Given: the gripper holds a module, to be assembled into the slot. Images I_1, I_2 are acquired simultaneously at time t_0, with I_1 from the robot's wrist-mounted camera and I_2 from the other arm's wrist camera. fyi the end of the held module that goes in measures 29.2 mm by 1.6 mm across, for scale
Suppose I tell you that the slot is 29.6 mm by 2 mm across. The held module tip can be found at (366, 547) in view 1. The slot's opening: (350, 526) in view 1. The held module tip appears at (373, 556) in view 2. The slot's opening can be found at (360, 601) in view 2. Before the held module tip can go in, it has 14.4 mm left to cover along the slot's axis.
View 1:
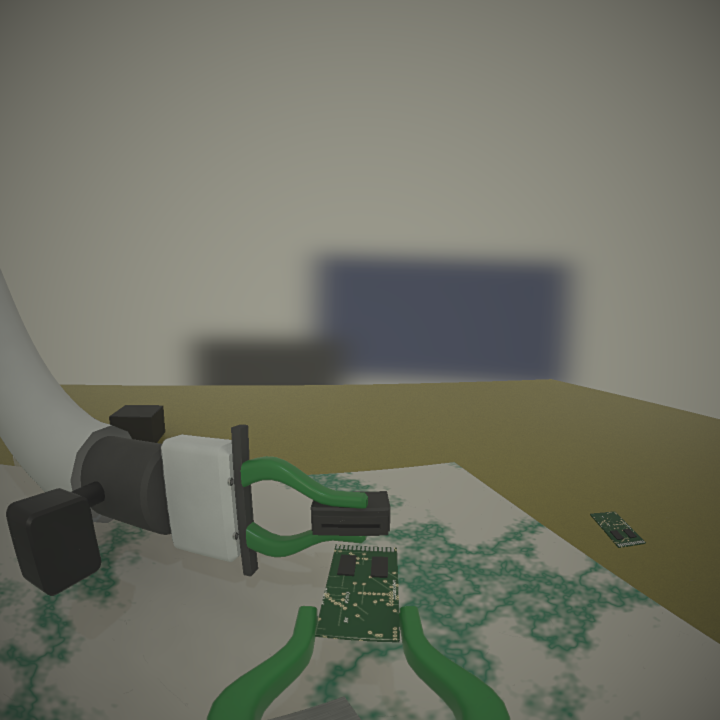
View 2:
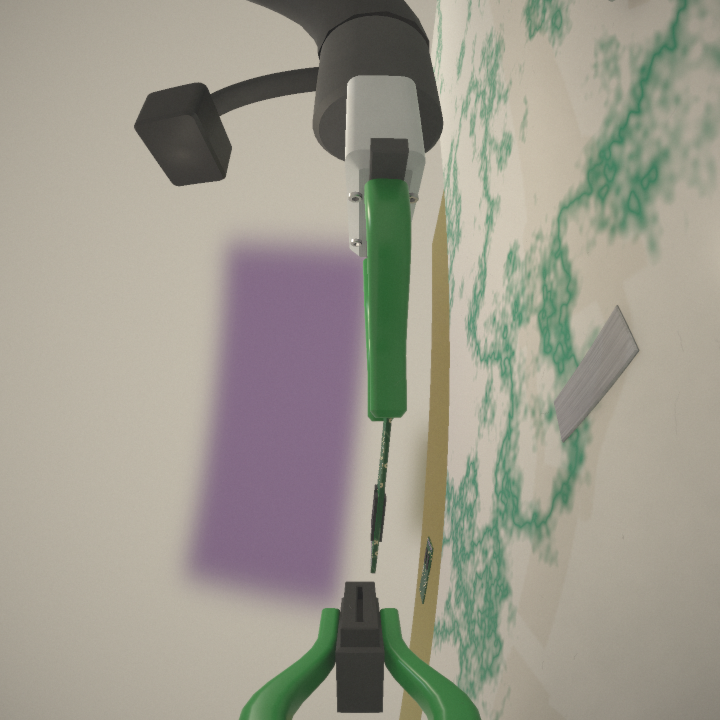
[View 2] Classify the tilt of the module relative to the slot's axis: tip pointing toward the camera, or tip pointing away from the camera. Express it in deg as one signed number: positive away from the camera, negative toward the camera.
4
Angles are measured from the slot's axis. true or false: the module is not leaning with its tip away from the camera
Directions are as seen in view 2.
false
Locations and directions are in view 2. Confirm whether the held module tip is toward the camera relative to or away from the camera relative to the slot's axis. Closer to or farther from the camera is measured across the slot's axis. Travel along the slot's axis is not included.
Away
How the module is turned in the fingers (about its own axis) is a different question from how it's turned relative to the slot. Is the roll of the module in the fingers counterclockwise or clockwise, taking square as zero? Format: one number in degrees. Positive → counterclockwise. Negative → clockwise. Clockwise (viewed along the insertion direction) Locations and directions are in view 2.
-2
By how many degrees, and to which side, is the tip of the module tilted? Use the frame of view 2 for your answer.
5° to the left
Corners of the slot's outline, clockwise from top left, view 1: (321, 524), (379, 524), (379, 528), (321, 527)
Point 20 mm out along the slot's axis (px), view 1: (349, 544)
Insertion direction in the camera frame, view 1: [0.00, 0.00, 1.00]
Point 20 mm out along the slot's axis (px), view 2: (360, 548)
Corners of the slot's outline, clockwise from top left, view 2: (357, 585), (362, 585), (363, 621), (356, 621)
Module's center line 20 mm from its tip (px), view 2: (378, 503)
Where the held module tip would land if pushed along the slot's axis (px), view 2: (372, 592)
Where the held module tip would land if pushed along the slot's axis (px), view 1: (365, 534)
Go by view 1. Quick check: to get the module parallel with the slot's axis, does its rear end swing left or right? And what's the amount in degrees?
Right, 4°
